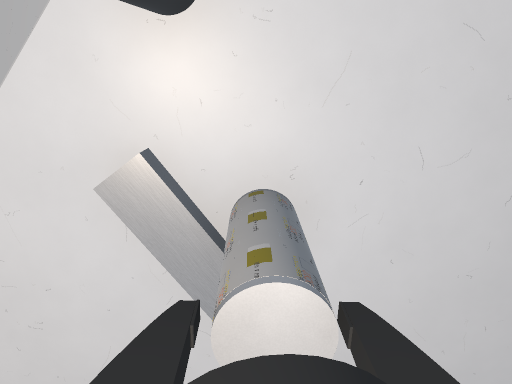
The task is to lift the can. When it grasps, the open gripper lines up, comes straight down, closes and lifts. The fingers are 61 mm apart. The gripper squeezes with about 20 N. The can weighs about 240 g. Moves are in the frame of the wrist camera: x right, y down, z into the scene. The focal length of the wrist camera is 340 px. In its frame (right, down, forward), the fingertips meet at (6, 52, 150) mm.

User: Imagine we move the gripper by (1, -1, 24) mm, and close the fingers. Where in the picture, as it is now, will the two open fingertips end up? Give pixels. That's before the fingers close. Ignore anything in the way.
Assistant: (209, 291) and (327, 293)

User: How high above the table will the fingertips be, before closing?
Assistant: 98 mm

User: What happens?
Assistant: It's held firmly, and lifts cleanly.
